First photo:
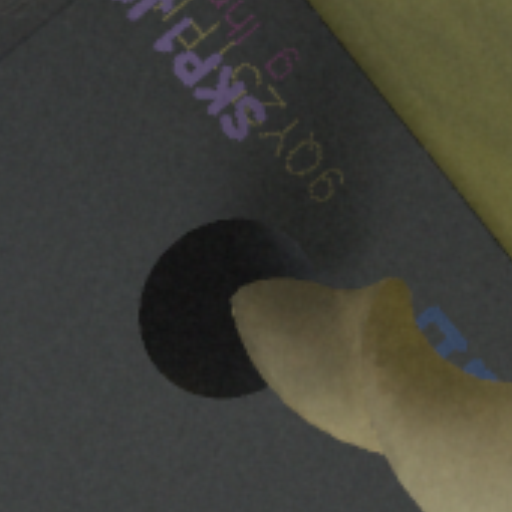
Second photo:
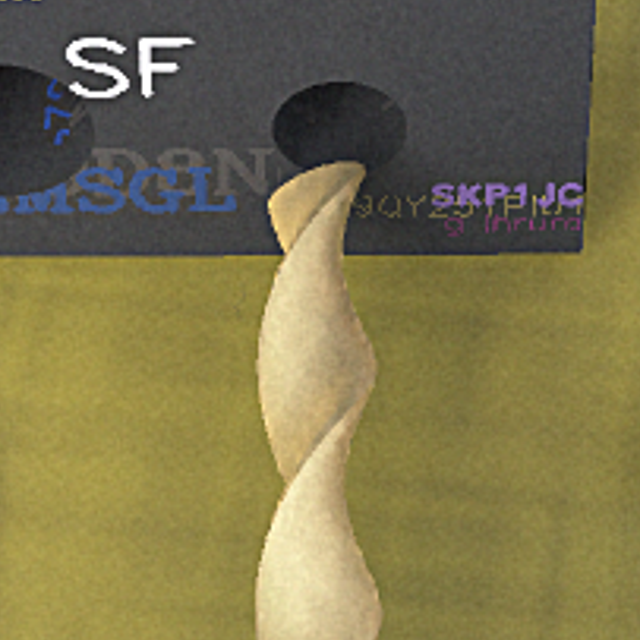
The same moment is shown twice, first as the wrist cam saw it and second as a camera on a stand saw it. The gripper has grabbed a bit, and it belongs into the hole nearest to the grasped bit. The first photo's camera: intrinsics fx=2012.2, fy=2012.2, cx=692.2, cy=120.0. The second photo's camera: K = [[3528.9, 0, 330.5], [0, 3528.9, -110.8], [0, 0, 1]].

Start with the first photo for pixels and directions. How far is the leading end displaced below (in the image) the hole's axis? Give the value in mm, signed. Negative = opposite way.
-0.1

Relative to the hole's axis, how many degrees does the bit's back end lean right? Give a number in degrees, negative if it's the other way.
0

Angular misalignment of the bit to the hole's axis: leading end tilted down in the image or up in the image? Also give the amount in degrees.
0°
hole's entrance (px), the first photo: (231, 309)
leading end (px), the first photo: (304, 316)
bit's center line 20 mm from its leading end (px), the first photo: (391, 373)
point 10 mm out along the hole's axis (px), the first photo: (267, 336)
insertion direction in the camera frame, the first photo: [-0.48, -0.13, 0.87]
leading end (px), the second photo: (316, 188)
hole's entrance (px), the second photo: (339, 129)
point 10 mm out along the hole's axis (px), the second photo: (339, 196)
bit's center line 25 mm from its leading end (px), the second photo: (317, 364)
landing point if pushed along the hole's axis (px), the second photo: (316, 152)
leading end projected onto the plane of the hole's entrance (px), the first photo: (283, 301)

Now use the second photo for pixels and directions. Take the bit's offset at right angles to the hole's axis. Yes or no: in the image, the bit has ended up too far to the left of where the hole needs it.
Yes

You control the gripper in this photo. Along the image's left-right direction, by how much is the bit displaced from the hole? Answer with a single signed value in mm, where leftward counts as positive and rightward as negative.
+2.6 mm
